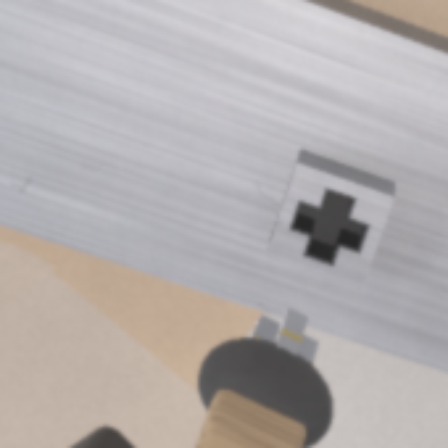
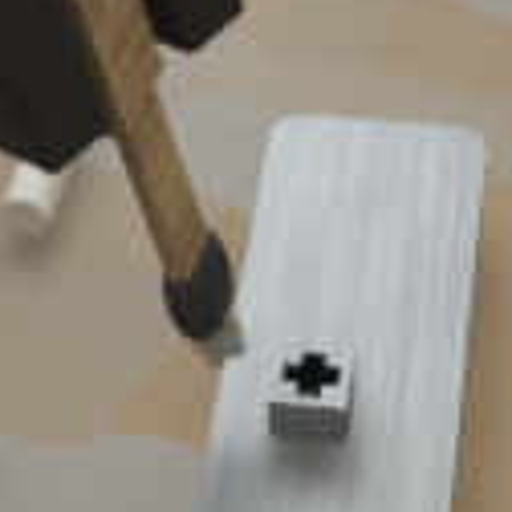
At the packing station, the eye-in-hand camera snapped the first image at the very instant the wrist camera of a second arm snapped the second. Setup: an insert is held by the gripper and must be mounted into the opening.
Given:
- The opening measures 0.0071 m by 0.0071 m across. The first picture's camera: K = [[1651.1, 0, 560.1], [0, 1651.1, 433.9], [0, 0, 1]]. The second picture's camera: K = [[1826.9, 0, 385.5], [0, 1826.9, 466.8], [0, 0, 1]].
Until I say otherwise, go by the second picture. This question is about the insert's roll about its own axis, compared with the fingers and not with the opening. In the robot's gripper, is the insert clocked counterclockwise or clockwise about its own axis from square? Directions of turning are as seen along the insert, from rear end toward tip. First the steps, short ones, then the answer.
Across its tip, its midline runs from (199, 348) to (246, 351)
Square in the fingers, that would run from (205, 341) to (240, 359)
So it's rolled about 25° counterclockwise
Answer: Counterclockwise

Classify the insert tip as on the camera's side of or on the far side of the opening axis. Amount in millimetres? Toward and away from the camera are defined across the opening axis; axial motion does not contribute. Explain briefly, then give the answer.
The second picture: tip at (222, 350), opening at (311, 374)
The first picture: tip at (286, 335), opening at (329, 227)
Let g be the gap along the axis, d the offset away from the second picture's camera, and s the offset to the right in the second picture
s ≈ -11.2 mm
In the second picture it looks 3.6 mm out along the axis: 0.64 g + 0.77 d + 0.03 s = 3.6
In the first picture it looks -2.7 mm across the axis (right is positive): -1.0 d - 0.03 s = -2.7
Solving: g = 2.5 mm, d = 3.0 mm
Answer: 3.0 mm to the far side

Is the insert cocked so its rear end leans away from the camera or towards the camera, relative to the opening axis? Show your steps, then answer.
If it were straight, the insert would be seen about 41° from end-on
It's seen about 46° from end-on
Its rear end leans 46 - 41 = 5° away from the camera, so its tip points towards the camera
Answer: Away

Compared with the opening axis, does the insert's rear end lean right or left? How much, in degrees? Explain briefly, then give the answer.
Tip at (222, 350)
50 mm back along its center line: (107, 38)
If it were straight, that would be at (192, 47)
The difference has a component of 85.8 px left
At about 9.31 px/mm, that's 85.8 / 9.31 = 9.2 mm
Its rear end leans asin(9.2 / 50) = 11° that way, so its tip points right
Answer: 11° left
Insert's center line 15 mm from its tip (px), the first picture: (262, 408)
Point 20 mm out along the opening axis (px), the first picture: (321, 279)
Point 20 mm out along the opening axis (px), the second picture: (307, 268)
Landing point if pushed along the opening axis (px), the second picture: (224, 362)
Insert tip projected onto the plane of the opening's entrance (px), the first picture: (287, 328)

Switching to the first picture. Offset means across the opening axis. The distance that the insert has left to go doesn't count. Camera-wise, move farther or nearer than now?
Nearer
